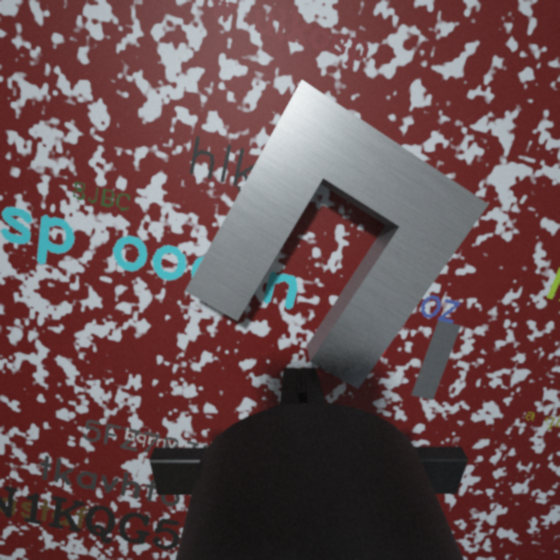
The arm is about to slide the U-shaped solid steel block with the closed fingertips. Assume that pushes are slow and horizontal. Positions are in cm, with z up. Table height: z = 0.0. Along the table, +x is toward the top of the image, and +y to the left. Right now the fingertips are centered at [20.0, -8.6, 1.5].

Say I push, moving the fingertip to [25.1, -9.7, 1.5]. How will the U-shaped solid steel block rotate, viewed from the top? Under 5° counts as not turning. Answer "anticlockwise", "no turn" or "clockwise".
no turn
